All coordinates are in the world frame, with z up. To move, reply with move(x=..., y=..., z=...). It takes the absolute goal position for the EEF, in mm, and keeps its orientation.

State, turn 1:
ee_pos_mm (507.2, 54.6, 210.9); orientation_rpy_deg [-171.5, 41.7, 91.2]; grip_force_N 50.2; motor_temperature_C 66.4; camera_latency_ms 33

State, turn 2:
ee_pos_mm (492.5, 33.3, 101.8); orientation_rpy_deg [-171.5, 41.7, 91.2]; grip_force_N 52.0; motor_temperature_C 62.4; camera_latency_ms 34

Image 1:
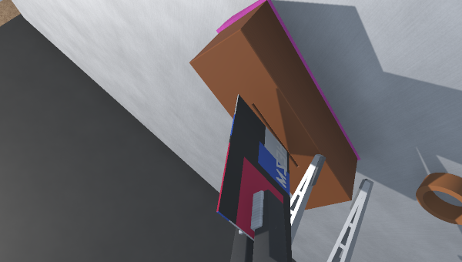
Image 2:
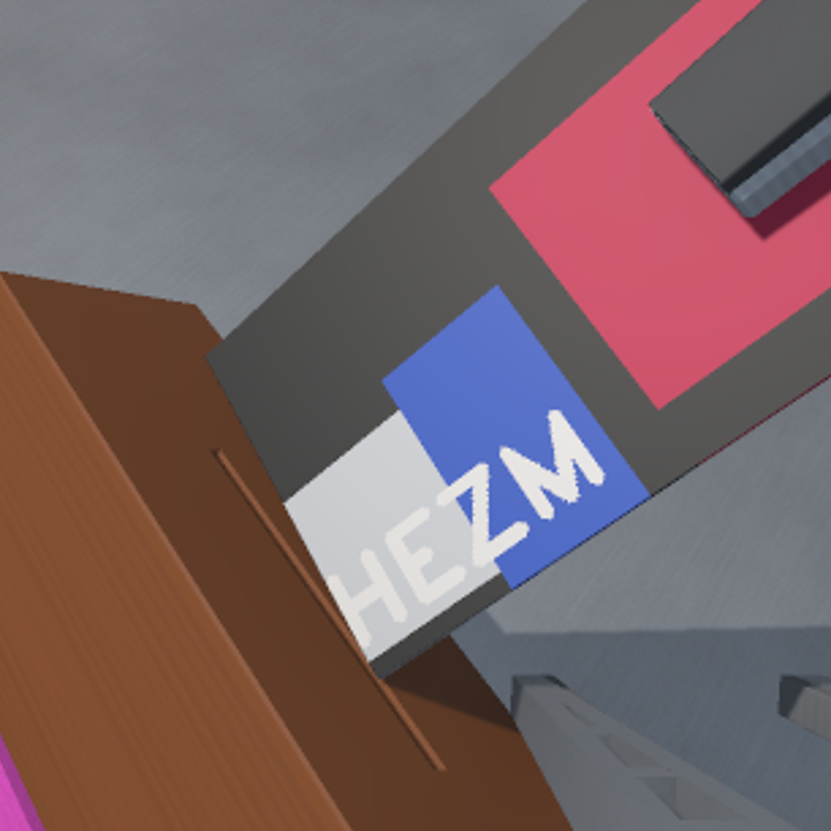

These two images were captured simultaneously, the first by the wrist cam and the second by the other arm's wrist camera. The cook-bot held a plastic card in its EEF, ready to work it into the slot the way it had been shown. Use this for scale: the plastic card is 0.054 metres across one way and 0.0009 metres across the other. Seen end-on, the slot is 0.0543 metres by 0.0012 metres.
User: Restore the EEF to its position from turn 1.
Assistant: move(x=507.2, y=54.6, z=210.9)
